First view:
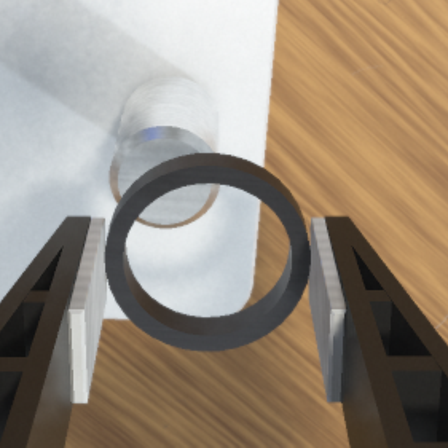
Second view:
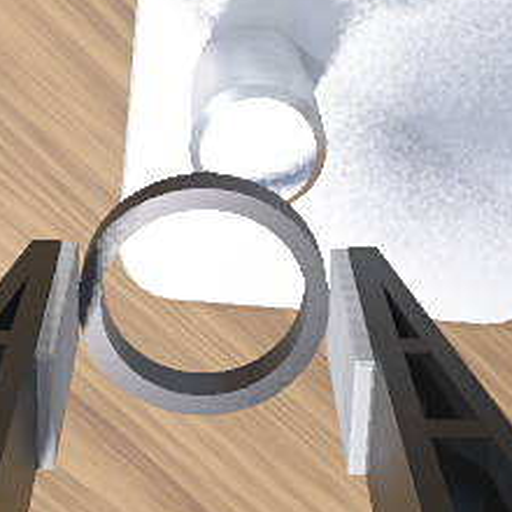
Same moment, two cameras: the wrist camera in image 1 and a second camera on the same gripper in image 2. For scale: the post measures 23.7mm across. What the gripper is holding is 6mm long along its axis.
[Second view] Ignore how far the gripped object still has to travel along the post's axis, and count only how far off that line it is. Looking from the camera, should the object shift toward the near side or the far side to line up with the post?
Near side

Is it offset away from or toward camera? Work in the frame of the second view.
Away

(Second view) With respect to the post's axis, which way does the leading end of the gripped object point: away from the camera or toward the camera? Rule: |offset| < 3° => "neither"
neither
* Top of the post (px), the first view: [164, 181]
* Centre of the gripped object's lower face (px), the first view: [207, 244]
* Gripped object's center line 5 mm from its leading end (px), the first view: [207, 259]
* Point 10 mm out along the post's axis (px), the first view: [162, 203]
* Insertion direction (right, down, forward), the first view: [-0.01, -0.26, 0.96]
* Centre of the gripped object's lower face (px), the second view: [203, 284]
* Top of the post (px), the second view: [258, 153]
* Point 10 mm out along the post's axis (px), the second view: [261, 177]
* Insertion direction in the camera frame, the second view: [-0.01, -0.26, 0.96]
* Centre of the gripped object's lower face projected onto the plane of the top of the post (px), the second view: [204, 179]
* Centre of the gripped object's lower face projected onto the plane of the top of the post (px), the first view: [208, 159]
